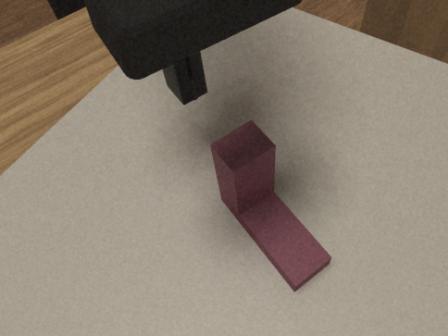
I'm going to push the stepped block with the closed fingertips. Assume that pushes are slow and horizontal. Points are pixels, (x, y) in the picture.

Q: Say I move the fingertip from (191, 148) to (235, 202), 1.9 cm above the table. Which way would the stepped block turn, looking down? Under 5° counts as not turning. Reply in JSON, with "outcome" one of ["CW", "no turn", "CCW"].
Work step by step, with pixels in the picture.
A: In the picture, it goes mostly down.
The center of mass is at (258, 197).
The push's line passes left of the center of mass.
Pushing down, left of the center of mass, turns it counterclockwise.
Answer: {"outcome": "CCW"}
